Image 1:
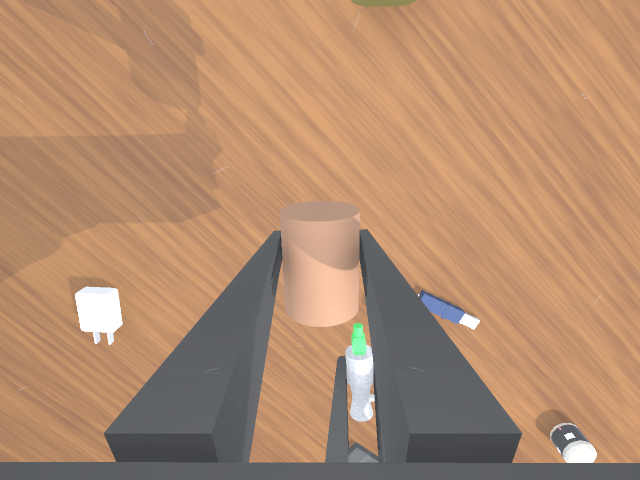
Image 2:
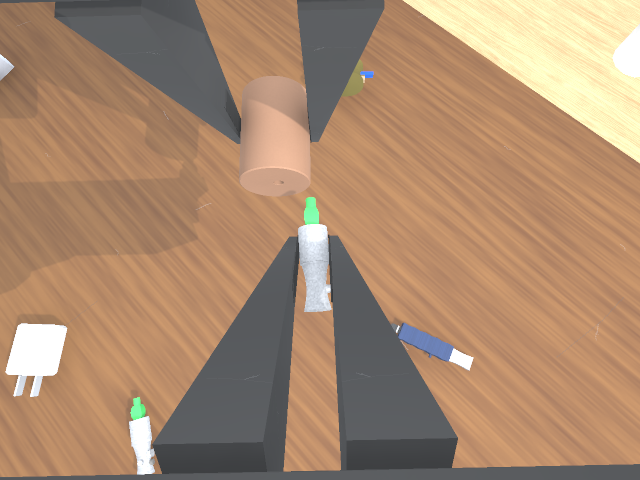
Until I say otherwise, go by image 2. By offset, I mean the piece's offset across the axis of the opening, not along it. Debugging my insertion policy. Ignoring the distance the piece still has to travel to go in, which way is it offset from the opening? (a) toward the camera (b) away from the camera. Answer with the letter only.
a
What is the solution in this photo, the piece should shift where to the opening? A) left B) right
A
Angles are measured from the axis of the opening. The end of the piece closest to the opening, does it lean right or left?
It leans left.
